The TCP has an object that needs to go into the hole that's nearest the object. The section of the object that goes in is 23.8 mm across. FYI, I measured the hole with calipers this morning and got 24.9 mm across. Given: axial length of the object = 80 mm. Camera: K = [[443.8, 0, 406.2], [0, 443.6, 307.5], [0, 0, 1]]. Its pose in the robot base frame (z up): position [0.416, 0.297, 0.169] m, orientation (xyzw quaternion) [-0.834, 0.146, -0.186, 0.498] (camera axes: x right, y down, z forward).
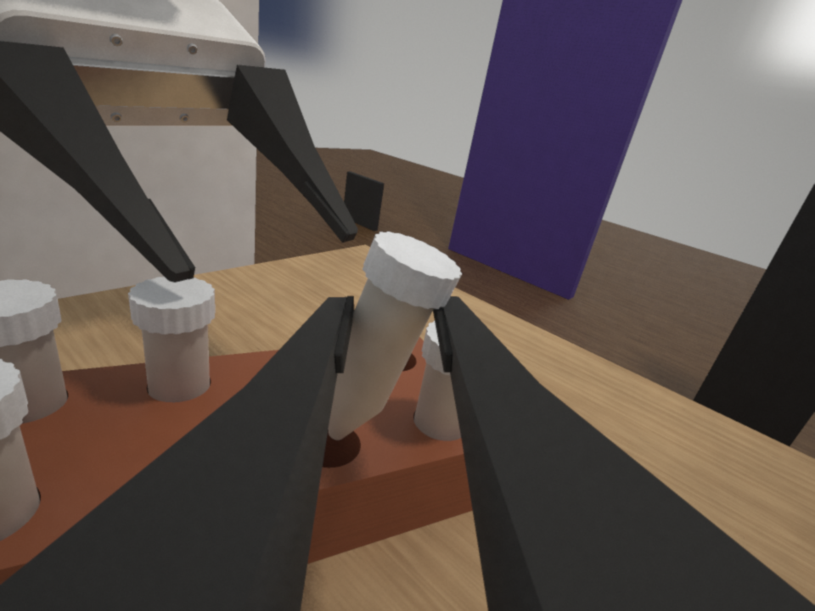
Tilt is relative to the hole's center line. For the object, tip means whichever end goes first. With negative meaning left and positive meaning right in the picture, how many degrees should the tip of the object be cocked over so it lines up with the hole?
13°
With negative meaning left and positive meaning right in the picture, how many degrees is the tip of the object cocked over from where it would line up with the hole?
-13°
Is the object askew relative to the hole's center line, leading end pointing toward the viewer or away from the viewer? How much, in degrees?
1° away
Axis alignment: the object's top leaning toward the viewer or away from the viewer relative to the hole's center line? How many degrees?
1° toward
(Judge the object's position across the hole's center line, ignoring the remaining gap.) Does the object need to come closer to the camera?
No.
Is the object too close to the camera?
Yes.
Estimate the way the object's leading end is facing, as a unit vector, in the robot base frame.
[-0.21, 0.11, -0.97]
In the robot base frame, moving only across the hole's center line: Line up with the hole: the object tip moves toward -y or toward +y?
+y
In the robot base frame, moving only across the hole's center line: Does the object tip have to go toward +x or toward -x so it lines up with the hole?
-x
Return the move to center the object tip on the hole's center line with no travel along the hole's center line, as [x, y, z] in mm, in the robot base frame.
[-1.5, 1.7, 0.0]
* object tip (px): x=336, y=434
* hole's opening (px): x=329, y=443
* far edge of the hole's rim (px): x=332, y=422
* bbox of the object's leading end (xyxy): [328, 428, 343, 440]
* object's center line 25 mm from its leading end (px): x=358, y=385
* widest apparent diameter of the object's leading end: 15 px
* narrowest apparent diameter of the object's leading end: 11 px
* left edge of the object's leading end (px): x=328, y=432
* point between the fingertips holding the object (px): x=393, y=303
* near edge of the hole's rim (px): x=326, y=467
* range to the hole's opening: 18.7 cm
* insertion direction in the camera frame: [-0.17, 0.89, 0.43]
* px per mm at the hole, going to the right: 2.5
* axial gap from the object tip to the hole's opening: 6.1 mm
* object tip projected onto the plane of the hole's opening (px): x=334, y=445
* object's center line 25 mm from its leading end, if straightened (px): x=342, y=381
